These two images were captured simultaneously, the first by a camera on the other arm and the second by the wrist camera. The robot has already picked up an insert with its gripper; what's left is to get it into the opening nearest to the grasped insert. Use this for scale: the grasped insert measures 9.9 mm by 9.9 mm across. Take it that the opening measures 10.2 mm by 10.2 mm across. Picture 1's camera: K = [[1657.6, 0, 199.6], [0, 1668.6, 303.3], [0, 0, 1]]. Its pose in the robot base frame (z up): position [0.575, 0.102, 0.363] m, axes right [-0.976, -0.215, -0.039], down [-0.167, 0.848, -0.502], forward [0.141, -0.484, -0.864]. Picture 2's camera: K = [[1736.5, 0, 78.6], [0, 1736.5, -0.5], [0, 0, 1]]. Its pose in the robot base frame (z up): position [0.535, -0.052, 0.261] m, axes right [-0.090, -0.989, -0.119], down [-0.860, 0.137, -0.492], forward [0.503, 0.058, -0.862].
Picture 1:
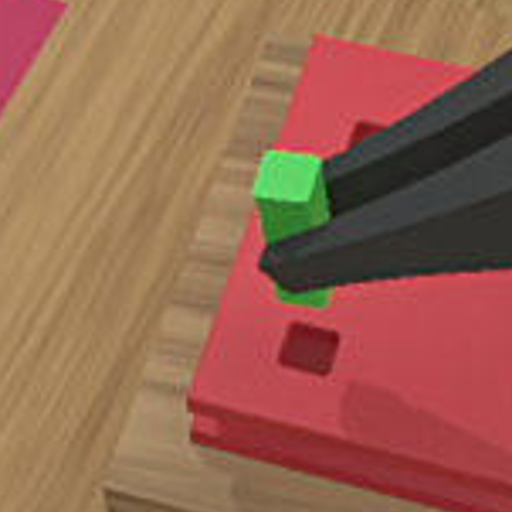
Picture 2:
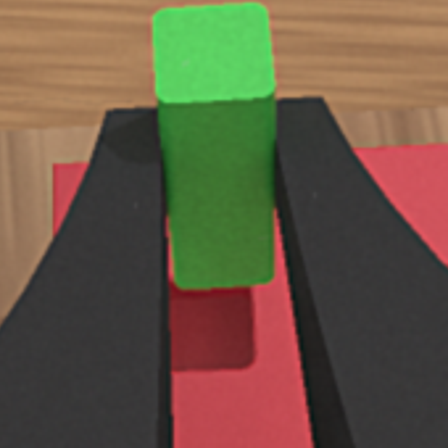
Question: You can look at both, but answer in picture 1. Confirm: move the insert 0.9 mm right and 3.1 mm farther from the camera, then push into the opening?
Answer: Not yet. That move goes the wrong way. Tilt the insert's tail end 7° right and 4° closer to the camera, pivoting on its tip. Shift the insert 0.9 mm right and 3.1 mm closer to the camera. Then slide it straight in.
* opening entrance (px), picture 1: (309, 348)
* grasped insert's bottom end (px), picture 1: (306, 284)
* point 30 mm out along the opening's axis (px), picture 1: (312, 266)
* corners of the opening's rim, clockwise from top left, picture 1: (291, 319), (342, 332), (328, 377), (276, 364)
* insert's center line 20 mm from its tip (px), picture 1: (294, 219)
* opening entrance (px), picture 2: (204, 322)
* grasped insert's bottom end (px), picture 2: (221, 242)
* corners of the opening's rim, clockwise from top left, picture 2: (156, 279), (250, 275), (254, 367), (158, 370)
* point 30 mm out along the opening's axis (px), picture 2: (186, 215)
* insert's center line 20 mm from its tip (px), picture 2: (216, 130)
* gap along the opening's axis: 18.8 mm
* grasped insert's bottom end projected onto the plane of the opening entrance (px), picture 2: (230, 307)
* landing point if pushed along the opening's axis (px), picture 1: (305, 333)

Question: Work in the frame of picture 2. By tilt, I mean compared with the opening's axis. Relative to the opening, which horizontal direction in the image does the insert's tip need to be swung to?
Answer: Right

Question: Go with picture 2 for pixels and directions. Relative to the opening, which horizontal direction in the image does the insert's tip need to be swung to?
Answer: Right
